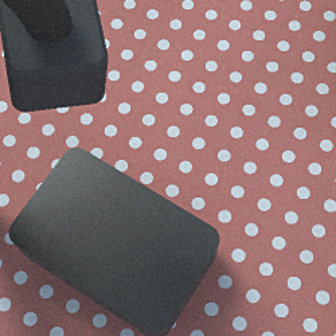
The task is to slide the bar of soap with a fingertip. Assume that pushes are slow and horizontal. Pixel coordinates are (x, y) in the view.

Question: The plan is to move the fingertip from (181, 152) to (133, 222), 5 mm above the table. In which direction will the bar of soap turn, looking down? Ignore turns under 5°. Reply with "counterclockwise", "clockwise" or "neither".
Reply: neither

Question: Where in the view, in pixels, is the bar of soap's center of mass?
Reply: (116, 242)
